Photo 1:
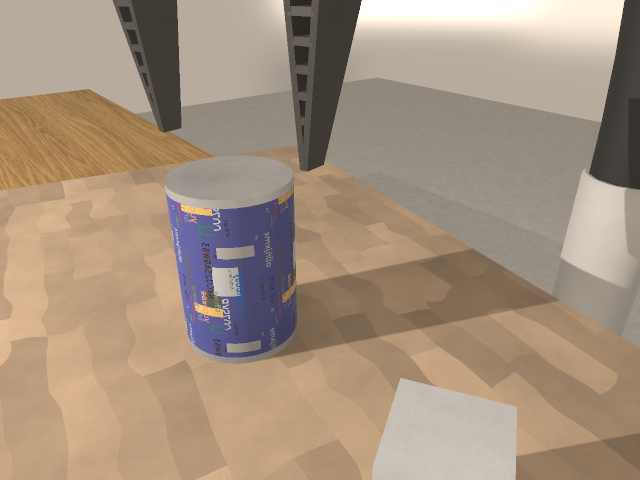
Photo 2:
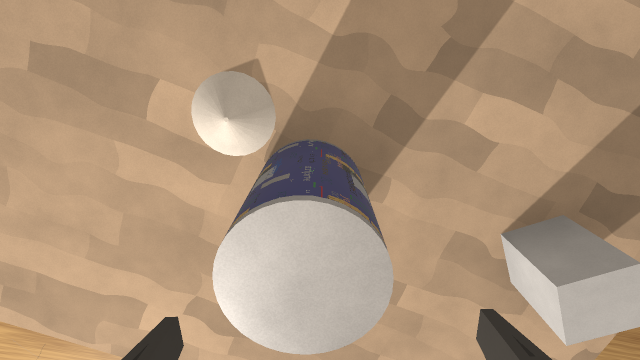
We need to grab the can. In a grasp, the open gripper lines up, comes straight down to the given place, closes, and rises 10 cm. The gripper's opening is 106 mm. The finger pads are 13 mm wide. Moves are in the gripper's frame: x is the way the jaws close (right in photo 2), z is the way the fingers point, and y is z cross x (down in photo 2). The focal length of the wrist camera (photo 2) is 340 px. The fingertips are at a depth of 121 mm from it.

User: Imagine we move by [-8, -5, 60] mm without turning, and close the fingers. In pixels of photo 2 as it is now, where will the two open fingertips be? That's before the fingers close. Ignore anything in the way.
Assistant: [208, 238] and [412, 232]

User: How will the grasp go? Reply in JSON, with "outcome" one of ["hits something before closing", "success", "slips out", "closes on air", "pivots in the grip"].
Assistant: {"outcome": "success"}

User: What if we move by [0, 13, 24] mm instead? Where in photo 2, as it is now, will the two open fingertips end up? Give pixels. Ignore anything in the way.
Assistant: [207, 313] and [449, 307]
